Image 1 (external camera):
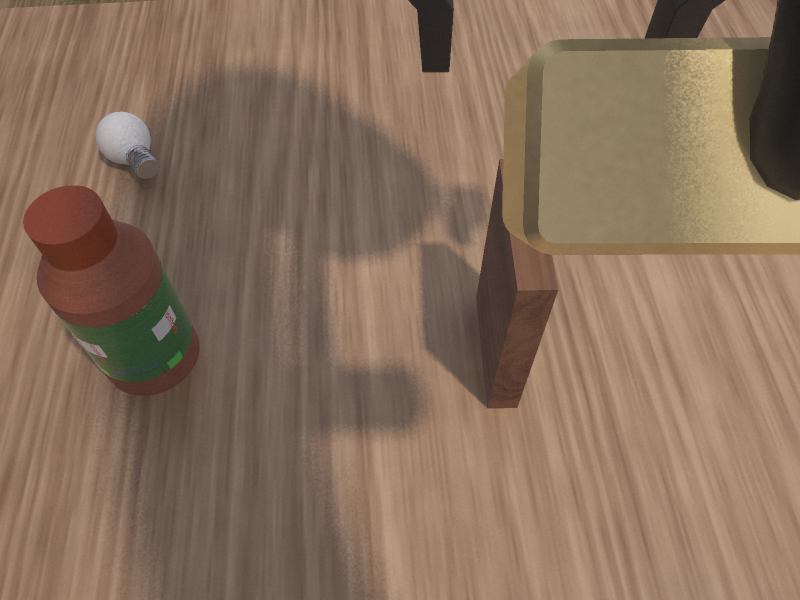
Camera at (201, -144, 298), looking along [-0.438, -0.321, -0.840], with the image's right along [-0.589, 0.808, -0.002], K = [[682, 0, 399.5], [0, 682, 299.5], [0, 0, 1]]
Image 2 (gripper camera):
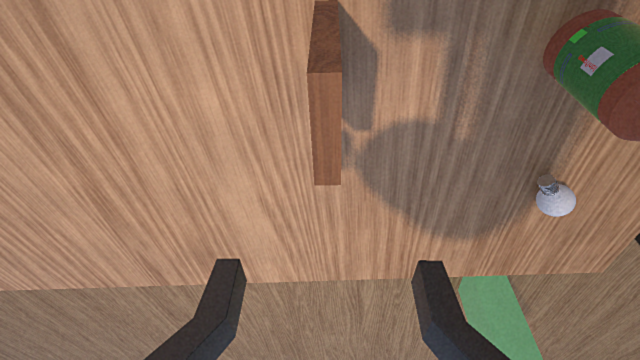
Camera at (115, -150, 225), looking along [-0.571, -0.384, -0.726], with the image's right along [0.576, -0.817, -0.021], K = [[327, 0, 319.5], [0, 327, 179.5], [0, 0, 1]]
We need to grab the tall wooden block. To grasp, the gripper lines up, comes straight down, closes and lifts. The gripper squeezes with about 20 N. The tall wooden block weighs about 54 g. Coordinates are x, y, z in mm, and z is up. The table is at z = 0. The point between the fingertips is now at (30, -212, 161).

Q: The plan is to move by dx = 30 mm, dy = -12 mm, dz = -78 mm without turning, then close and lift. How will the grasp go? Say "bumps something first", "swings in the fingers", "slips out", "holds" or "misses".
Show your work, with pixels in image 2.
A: Open fingertips: (322, 113) and (447, 113)
Their height above the table: 83 mm
Way in: a finger hits the tall wooden block at (321, 146).
Answer: bumps something first
